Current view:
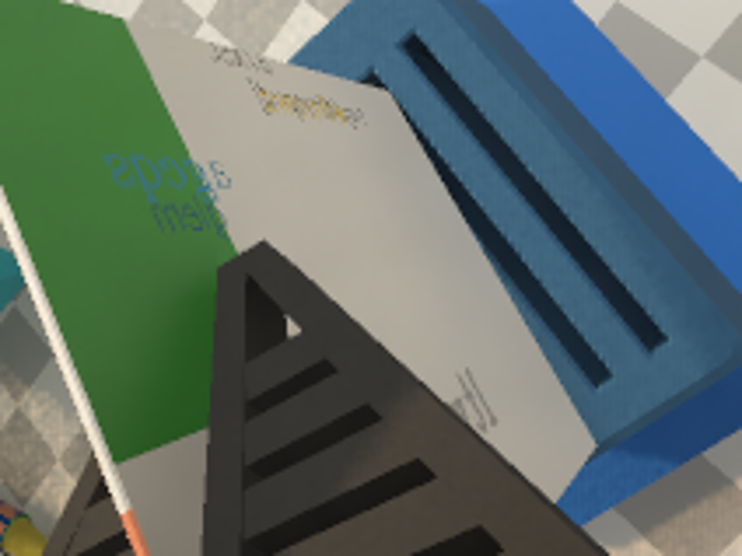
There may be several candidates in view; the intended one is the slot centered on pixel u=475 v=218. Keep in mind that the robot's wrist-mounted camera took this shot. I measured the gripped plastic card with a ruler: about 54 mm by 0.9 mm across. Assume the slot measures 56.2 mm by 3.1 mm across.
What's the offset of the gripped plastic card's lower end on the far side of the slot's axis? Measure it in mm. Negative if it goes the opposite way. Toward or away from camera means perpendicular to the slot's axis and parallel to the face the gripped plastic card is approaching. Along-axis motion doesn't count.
-2.8
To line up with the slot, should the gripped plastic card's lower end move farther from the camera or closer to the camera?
farther
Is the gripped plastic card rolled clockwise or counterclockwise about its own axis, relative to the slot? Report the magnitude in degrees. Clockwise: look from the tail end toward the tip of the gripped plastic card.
clockwise, 8°
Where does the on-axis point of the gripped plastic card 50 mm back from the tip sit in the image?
(329, 289)
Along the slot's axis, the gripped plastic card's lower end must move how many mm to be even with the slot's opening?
9.1 mm
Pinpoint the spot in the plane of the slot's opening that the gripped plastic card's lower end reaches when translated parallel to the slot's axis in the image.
(500, 253)
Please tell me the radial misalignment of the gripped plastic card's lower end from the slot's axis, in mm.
6.2 mm
